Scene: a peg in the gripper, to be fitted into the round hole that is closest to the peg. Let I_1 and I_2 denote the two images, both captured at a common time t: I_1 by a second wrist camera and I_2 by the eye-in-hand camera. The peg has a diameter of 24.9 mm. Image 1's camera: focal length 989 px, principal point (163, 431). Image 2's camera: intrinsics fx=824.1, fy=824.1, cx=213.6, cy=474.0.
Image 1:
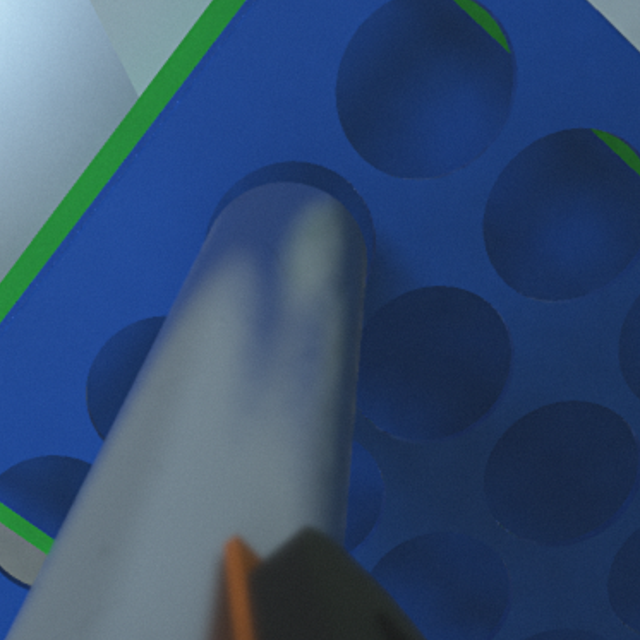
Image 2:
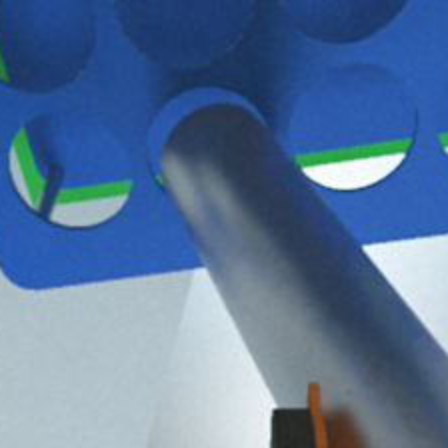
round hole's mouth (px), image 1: (290, 249)
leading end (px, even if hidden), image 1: (286, 257)
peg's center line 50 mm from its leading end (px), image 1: (242, 410)
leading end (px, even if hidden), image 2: (214, 159)
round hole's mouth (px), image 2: (208, 152)
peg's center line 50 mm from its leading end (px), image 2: (291, 278)
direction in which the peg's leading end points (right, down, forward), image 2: [-0.27, -0.68, 0.69]
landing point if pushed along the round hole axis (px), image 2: (214, 153)
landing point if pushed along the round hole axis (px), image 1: (283, 253)
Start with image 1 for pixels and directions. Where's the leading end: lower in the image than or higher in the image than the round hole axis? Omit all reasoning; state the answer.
lower
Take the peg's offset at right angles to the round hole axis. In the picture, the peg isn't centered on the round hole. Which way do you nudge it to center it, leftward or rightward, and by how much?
Rightward, 1 mm
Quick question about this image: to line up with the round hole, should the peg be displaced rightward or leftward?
It should be displaced rightward.
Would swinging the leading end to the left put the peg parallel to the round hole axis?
yes
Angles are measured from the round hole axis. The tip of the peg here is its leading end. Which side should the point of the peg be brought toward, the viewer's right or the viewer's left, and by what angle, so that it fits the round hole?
The viewer's left, 12°
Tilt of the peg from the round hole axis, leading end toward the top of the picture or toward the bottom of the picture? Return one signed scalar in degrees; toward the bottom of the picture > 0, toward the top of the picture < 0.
-11
